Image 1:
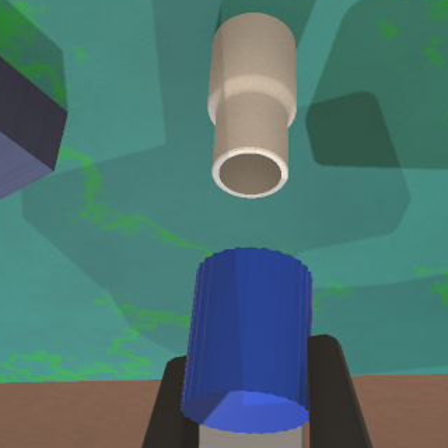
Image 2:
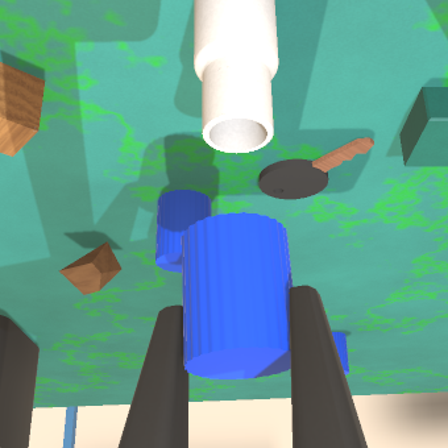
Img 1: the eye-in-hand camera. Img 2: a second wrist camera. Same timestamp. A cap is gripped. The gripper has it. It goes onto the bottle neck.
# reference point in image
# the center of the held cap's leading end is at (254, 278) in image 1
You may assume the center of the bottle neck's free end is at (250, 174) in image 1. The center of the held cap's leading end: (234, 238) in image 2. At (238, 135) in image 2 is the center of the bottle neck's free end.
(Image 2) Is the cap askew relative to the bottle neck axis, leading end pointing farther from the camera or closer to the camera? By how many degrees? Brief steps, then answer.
If it were straight, the cap would be seen about 66° from end-on
It's seen about 63° from end-on
Its rear end leans 66 - 63 = 3° closer to the camera, so its leading end points farther from the camera
=> Farther, 3 degrees
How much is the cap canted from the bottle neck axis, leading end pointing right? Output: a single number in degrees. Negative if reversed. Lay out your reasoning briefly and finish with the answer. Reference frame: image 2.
Leading end at (234, 238)
20 mm back along its center line: (240, 333)
If it were straight, that would be at (236, 335)
The difference has a component of 4.1 px right
At about 5.33 px/mm, that's 4.1 / 5.33 = 0.8 mm
Its rear end leans asin(0.8 / 20) = 2° that way, so its leading end points left
=> -2
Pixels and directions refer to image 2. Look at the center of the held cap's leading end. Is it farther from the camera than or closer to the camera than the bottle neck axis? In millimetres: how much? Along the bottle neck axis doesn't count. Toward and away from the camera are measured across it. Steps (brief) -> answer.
Image 2: leading end at (234, 238), bottle neck at (238, 135)
Image 1: leading end at (254, 278), bottle neck at (250, 174)
Let g be the gap along the axis, d the offset away from image 2's camera, and s the offset to the right in image 2
s ≈ -1.3 mm
In image 2 it looks 20.5 mm out along the axis: 0.84 g + 0.55 d = 20.5
In image 1 it looks 18.8 mm out along the axis: 0.75 g - 0.66 d + 0.02 s = 18.8
Solving: g = 24.7 mm, d = -0.5 mm
=> Closer, 0.5 mm
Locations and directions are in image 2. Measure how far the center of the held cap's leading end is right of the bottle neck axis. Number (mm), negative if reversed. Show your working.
Leading end at (234, 238), bottle neck at (238, 135)
Gap along the axis ≈ 24.7 mm
Pushed straight on, it lands at (232, 134)
Its miss has a component of 6.1 px left
Scale that way ≈ 4.58 px/mm
Offset = 6.1 / 4.58 = 1.3 mm
=> -1.3
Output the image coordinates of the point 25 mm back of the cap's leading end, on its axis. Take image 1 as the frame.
(245, 408)
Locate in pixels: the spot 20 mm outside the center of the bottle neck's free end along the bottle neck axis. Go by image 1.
(247, 255)
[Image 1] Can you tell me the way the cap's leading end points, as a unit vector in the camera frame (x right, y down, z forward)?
[0.06, -0.86, 0.51]
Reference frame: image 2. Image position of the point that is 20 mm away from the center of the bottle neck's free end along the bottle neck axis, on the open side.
(240, 217)
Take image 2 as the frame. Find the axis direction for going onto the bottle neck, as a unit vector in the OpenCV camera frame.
[-0.02, -0.90, 0.43]
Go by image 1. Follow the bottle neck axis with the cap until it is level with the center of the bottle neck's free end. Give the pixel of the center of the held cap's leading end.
(256, 175)
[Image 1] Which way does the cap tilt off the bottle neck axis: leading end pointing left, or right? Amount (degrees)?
Right, 2 degrees
